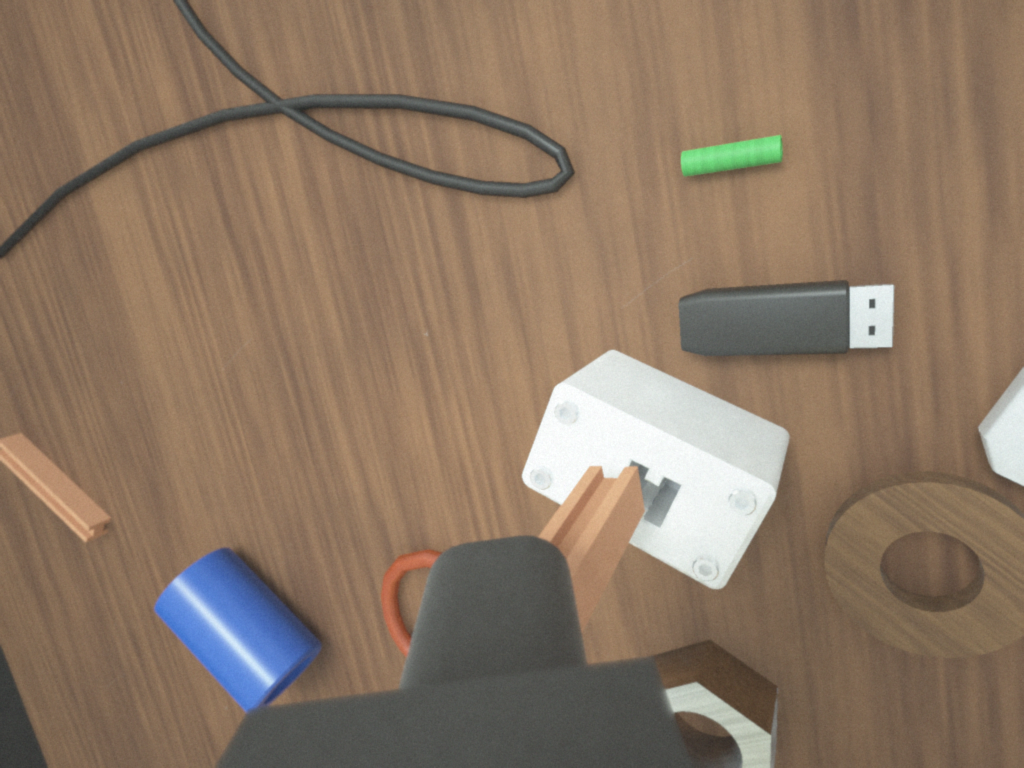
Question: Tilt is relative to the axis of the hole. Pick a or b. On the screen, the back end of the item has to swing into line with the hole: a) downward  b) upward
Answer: b
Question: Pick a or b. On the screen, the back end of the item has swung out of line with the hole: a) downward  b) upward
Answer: a
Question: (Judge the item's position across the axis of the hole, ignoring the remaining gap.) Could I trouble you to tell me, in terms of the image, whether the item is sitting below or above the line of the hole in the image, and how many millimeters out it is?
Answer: Above, 5 mm
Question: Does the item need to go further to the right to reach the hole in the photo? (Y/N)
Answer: Y
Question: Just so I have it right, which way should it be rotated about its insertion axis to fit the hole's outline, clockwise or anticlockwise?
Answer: Clockwise
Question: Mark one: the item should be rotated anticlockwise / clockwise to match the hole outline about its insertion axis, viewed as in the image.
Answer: clockwise
